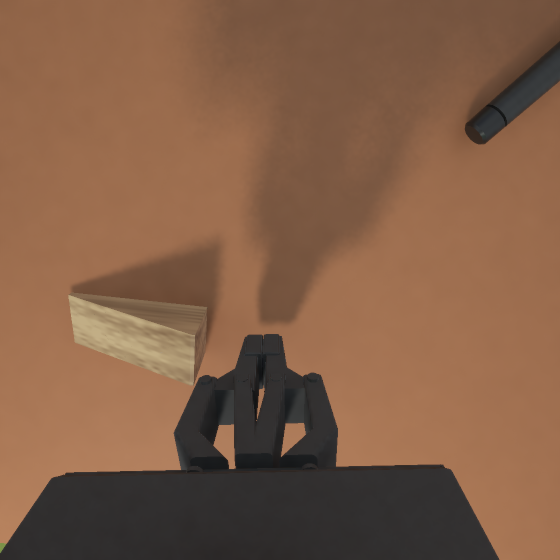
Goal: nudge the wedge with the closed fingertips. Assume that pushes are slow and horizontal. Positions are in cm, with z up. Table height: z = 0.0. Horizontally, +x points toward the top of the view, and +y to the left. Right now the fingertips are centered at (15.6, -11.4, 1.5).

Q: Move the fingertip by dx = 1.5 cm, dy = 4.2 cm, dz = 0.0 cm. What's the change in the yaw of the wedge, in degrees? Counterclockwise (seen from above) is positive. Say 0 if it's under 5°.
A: 12
